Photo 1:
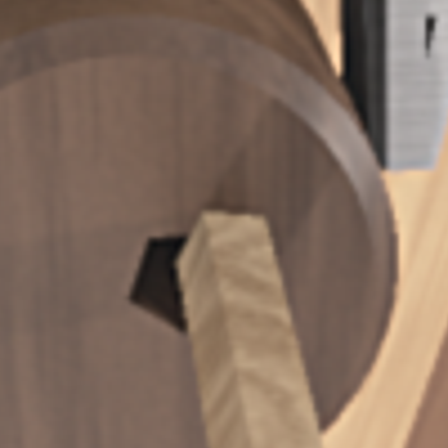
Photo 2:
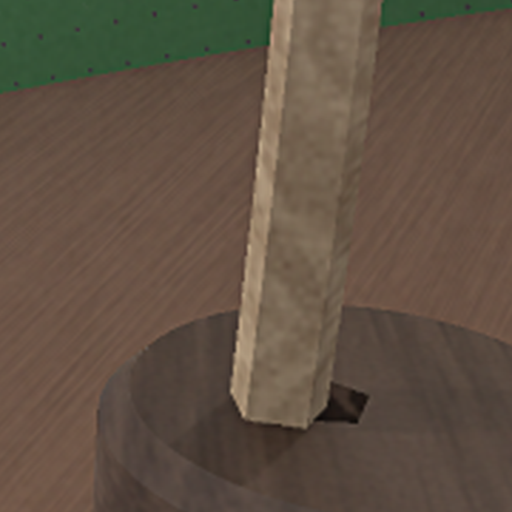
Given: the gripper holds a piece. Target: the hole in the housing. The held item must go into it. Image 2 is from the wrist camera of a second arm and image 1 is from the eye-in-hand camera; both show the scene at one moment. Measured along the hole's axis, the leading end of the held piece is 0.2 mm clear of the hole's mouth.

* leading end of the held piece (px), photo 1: (228, 252)
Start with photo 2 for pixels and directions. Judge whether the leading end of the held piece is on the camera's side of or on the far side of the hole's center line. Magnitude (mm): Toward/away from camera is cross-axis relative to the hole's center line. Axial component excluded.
camera's side, 3 mm
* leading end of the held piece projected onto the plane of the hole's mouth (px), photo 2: (277, 410)
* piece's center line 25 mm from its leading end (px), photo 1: (265, 420)
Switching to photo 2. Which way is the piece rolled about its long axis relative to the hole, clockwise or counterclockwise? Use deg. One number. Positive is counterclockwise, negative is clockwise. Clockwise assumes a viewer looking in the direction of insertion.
-7.9
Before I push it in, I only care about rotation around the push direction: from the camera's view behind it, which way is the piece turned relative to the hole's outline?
Clockwise
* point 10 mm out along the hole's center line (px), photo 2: (332, 272)
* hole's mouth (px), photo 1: (184, 280)
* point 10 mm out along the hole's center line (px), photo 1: (199, 343)
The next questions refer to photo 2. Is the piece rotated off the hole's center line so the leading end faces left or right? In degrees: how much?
left, 1.3°
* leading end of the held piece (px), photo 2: (277, 407)
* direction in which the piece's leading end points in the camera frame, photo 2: [-0.04, 0.87, 0.49]
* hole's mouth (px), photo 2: (317, 399)
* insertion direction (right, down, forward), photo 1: [0.06, -0.50, 0.86]
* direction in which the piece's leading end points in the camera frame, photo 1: [0.09, -0.50, 0.86]
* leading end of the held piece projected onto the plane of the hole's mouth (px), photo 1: (227, 250)
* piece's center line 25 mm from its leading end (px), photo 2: (320, 68)
